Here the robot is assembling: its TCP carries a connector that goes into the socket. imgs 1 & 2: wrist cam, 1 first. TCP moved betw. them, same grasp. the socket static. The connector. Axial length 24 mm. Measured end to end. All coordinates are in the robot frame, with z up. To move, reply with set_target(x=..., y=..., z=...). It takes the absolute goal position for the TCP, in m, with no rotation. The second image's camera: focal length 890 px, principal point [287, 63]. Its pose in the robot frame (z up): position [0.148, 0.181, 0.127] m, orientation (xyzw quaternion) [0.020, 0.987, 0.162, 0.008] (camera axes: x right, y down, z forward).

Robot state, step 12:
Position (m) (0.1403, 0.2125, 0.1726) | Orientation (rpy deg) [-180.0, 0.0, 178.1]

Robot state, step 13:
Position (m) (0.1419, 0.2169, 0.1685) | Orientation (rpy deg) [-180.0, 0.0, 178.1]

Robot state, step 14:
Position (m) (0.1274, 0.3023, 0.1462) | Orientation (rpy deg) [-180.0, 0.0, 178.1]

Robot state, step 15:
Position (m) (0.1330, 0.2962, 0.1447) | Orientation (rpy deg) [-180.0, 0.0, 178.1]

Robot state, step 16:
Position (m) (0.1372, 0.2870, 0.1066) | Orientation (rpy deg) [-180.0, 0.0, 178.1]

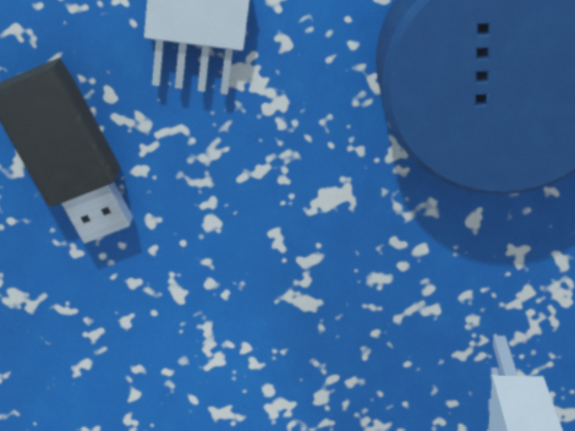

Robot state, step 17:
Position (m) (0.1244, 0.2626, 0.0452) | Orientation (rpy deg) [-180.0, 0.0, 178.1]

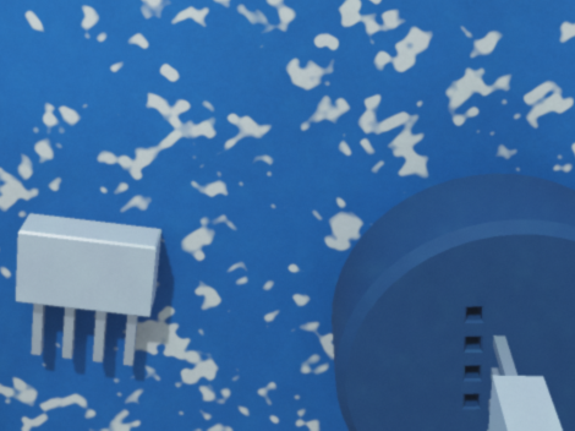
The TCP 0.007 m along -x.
set_target(x=0.1174, y=0.2626, z=0.0452)
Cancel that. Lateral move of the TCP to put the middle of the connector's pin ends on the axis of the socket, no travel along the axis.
set_target(x=0.1257, y=0.2646, z=0.0452)
